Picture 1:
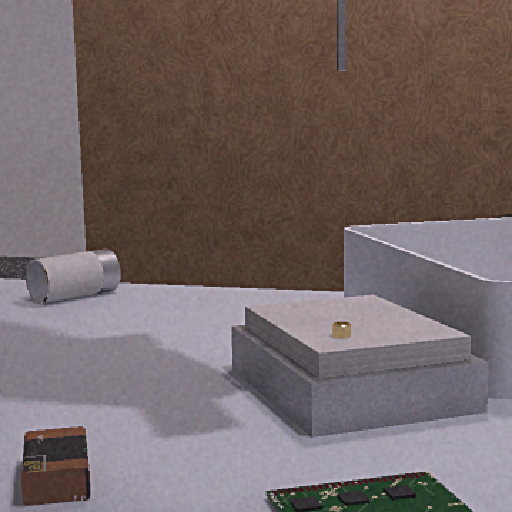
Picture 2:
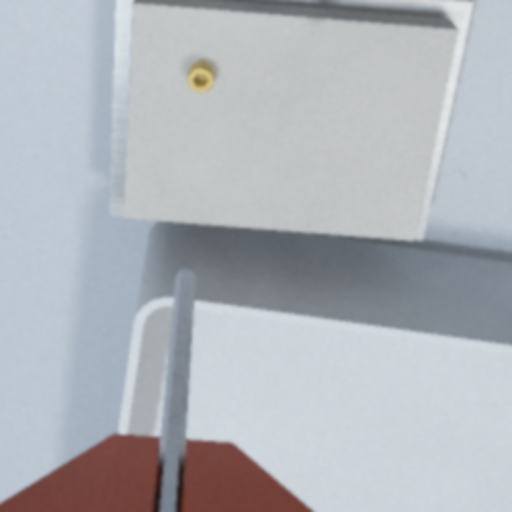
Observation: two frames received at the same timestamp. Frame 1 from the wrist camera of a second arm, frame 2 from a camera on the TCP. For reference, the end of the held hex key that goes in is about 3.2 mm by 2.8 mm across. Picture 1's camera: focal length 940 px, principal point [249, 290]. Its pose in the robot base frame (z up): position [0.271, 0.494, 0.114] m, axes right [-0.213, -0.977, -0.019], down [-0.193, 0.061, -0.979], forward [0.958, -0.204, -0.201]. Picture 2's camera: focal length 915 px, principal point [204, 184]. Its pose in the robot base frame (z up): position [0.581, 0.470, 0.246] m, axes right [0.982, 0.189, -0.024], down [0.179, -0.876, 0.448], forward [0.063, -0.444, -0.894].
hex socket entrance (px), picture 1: [341, 323]
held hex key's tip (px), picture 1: [341, 71]
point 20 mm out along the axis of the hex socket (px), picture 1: [341, 269]
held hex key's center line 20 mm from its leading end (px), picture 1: [341, 11]
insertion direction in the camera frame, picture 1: [0.02, 0.98, 0.20]
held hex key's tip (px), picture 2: [186, 276]
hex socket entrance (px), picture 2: [200, 80]
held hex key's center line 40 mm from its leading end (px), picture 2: [171, 456]
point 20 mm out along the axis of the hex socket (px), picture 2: [198, 111]
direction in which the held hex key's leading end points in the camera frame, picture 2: [0.02, -0.45, 0.89]
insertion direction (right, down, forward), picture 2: [0.02, -0.45, 0.89]
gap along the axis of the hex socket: 89.6 mm
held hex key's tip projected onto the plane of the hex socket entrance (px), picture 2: [201, 80]
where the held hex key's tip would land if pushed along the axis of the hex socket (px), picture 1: [341, 323]

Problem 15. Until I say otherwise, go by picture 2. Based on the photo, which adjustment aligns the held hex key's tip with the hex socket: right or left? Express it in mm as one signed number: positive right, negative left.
-0.2

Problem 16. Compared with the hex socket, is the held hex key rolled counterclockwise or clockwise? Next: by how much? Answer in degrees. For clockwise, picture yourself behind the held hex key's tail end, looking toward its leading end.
Can't tell exactly from this view: somewhere between 14 degrees clockwise and 26 degrees counterclockwise. I'd look again from closer, or from another side.
